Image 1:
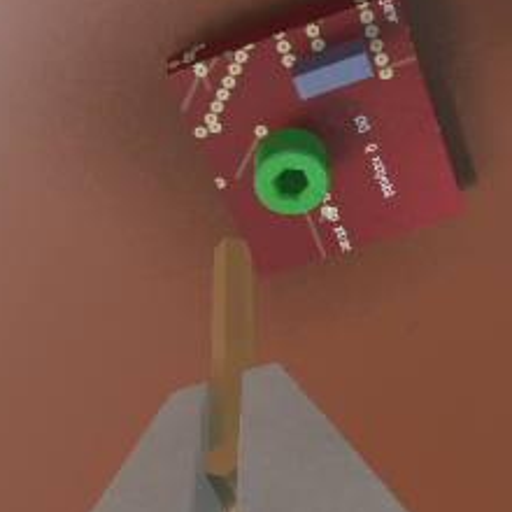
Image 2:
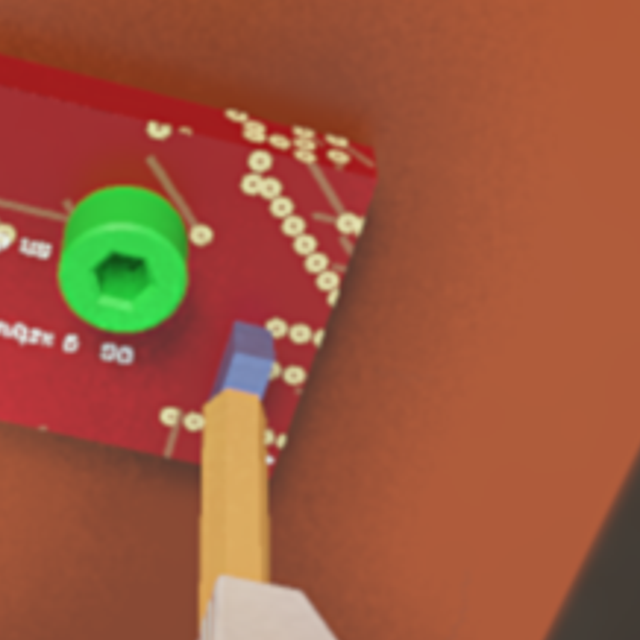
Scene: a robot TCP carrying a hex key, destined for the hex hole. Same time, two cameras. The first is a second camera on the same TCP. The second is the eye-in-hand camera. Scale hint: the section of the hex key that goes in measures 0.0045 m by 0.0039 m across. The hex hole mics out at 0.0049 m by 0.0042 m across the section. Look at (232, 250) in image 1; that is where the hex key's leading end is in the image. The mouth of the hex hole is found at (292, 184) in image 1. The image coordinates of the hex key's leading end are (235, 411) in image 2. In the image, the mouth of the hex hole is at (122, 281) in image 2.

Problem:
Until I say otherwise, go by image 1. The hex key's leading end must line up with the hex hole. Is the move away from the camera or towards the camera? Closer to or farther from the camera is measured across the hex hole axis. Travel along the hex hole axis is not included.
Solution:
away
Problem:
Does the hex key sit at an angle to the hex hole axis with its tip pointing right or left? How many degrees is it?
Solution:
0°
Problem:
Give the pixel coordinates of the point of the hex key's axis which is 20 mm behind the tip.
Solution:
(232, 359)
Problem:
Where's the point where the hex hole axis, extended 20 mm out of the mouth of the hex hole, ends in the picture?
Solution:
(299, 269)
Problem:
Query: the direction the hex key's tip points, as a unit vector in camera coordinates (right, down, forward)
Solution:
[0.00, -0.61, 0.79]
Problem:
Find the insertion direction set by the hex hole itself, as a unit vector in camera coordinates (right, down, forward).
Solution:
[0.00, -0.61, 0.79]
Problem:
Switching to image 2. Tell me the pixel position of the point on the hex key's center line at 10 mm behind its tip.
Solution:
(235, 496)
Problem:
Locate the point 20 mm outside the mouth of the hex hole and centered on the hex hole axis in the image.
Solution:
(110, 422)
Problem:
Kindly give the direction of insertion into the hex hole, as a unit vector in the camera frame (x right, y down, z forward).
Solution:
[0.00, -0.61, 0.79]
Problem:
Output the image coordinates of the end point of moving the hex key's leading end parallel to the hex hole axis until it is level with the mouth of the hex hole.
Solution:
(235, 244)
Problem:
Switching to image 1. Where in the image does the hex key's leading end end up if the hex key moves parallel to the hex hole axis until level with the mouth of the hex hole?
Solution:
(232, 150)
